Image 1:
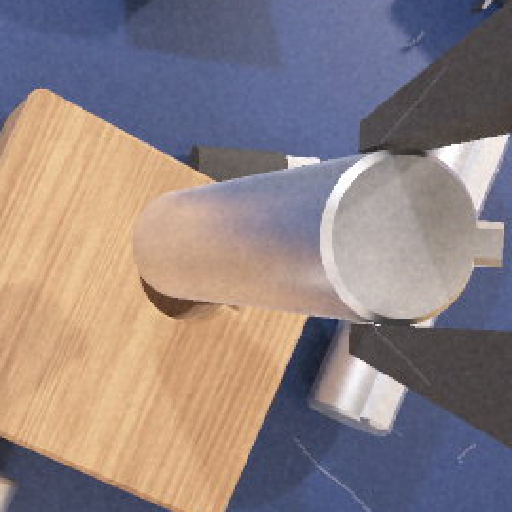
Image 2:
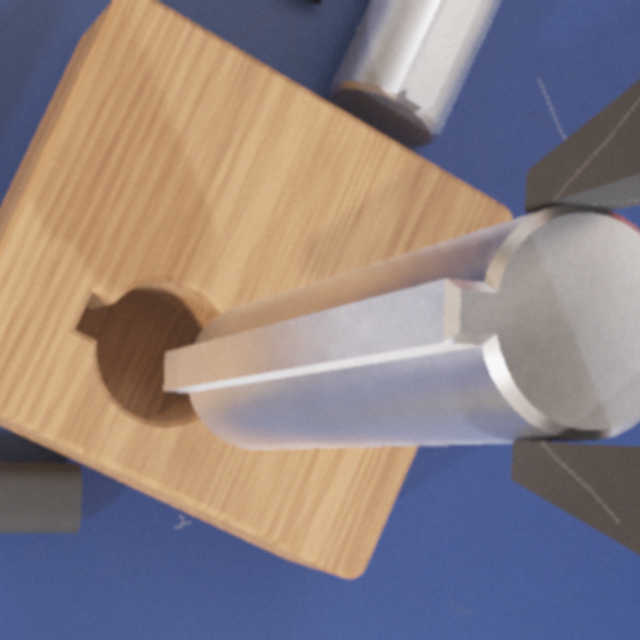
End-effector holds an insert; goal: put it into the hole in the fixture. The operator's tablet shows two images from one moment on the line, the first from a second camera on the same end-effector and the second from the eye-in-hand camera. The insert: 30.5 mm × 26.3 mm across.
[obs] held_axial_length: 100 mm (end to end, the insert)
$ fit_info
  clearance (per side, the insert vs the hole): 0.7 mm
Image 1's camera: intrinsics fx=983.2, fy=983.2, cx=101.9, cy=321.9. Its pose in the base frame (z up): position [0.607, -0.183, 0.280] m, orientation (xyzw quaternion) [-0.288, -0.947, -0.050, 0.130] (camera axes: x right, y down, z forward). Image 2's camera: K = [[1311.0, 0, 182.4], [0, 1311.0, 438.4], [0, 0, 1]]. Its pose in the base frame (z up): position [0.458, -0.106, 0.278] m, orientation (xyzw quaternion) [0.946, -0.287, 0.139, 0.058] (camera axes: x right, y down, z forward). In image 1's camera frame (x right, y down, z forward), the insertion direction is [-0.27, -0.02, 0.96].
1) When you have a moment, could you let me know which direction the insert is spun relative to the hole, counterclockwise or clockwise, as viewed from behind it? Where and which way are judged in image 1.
Counterclockwise
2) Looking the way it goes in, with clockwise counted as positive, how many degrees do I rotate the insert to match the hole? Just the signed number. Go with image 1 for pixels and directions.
+22
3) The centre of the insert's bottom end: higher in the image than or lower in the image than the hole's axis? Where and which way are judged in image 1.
Higher
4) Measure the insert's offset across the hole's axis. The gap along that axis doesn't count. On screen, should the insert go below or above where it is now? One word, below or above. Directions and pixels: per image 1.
below
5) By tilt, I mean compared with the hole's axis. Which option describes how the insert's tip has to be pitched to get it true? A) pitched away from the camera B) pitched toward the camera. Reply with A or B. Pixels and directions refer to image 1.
B
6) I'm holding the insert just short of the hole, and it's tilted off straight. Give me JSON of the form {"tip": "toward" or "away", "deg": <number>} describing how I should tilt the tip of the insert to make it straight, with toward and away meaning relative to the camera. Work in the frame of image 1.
{"tip": "toward", "deg": 2}
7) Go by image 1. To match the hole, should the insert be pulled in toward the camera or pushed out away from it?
Pushed out
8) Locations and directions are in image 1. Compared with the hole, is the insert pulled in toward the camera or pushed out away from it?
Pulled in
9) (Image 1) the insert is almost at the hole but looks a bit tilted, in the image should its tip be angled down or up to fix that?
its tip should be angled down.
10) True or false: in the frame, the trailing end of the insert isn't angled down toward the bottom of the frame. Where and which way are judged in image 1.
False
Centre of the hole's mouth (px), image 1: [189, 269]
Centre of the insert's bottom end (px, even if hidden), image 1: [181, 244]
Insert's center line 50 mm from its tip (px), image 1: [265, 241]
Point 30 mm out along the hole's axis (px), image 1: [235, 265]
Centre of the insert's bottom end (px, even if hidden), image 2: [253, 377]
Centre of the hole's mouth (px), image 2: [166, 351]
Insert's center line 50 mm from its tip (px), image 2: [380, 356]
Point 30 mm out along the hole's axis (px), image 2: [215, 345]
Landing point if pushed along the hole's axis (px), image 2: [216, 379]
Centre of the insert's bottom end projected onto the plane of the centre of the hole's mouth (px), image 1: [153, 248]
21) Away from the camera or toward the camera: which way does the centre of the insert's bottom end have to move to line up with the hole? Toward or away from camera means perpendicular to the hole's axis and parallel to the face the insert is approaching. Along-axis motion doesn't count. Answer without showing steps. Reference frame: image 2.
Toward
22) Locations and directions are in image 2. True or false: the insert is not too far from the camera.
False
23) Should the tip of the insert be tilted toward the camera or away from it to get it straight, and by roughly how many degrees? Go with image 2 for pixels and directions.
Away from the camera, 2°
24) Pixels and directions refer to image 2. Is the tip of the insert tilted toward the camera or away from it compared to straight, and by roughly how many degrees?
Toward the camera, 2°
